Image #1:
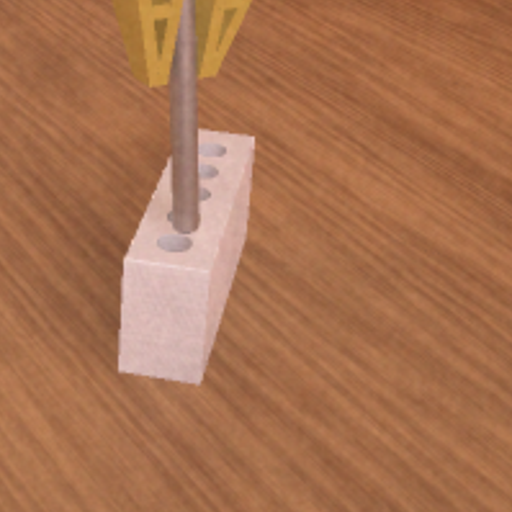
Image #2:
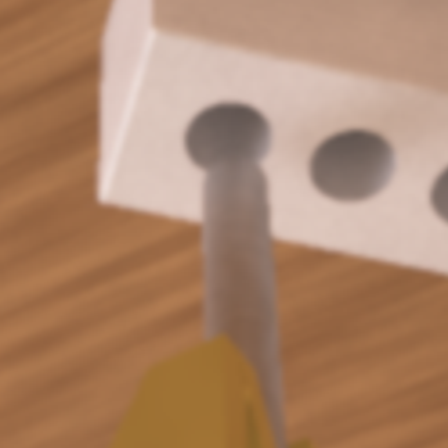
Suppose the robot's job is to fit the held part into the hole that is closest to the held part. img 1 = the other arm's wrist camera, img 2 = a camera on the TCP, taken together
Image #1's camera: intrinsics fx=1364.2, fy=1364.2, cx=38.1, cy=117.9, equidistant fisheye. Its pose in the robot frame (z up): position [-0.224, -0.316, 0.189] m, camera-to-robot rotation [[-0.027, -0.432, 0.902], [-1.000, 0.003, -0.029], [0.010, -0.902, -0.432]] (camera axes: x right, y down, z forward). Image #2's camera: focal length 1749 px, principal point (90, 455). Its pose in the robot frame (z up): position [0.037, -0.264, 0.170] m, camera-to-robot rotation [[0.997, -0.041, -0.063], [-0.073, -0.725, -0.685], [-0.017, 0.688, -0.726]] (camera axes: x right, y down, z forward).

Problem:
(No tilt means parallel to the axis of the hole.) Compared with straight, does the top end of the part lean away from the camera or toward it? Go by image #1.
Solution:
toward

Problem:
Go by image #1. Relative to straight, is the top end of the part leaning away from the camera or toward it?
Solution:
It leans 2 degrees toward the camera.
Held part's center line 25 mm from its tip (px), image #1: (184, 130)
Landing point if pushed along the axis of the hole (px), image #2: (233, 161)

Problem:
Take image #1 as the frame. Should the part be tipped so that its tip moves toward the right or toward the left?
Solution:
Its tip should move toward the left.

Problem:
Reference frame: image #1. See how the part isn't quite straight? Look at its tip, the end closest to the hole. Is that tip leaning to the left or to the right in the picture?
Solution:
Right
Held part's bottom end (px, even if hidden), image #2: (235, 182)
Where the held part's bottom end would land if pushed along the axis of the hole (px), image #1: (185, 241)
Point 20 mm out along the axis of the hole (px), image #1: (179, 164)
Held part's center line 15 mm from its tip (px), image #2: (238, 270)

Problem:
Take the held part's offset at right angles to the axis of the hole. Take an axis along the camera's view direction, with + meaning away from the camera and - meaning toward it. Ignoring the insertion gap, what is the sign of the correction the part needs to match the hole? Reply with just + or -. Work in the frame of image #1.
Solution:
-

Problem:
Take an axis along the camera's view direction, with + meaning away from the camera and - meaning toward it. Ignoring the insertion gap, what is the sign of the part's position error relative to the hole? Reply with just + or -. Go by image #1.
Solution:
+
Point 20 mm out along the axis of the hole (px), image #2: (238, 269)
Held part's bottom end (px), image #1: (186, 228)
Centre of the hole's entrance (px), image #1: (174, 242)

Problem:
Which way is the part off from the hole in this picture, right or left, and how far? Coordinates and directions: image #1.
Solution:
Right, 2.4 mm

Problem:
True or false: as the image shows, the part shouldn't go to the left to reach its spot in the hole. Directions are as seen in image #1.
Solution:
False
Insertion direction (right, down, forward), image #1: [-0.01, 0.90, 0.43]
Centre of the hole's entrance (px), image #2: (228, 139)
